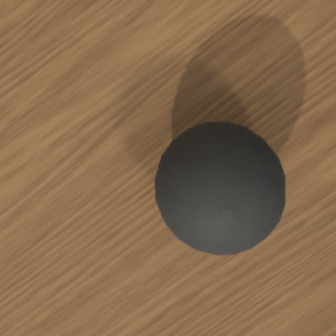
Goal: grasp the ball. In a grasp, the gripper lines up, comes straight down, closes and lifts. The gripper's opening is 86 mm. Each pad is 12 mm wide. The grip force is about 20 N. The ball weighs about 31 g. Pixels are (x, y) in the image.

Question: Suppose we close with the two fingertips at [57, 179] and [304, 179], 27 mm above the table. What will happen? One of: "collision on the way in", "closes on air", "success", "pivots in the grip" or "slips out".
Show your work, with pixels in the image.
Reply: Way in: clear.
The fingers overlap it by 19 mm from their tips.
Width at the pads: 44 mm
Once gripped, the pads press on it about 10° from head-on.
Weight: about 31 g
Center of mass: [219, 186], 4 mm horizontally from the middle of where it's gripped
The pads can hold that.
Answer: success
